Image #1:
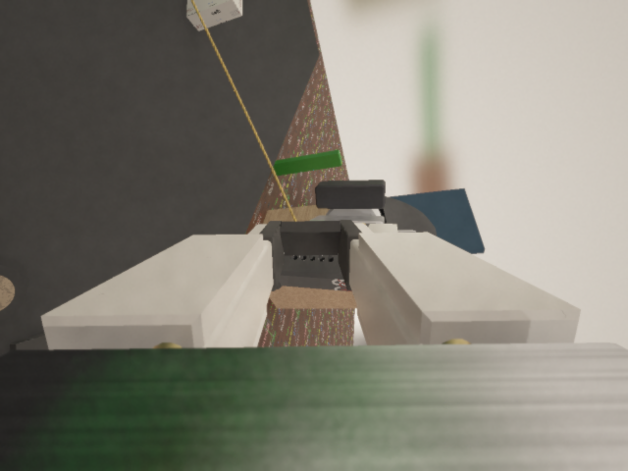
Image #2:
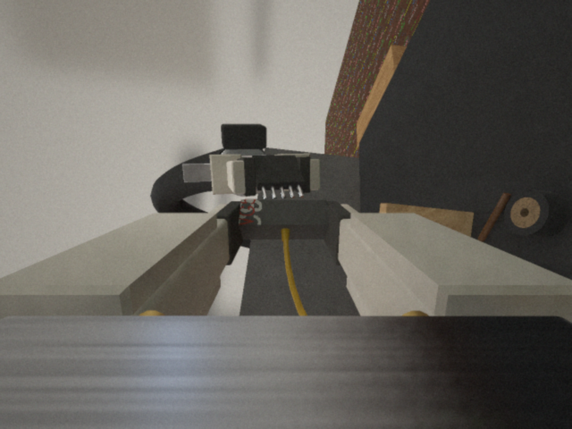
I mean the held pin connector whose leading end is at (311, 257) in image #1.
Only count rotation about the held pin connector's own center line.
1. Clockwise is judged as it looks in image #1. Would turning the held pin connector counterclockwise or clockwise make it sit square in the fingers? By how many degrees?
0°
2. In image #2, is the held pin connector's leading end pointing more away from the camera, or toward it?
toward
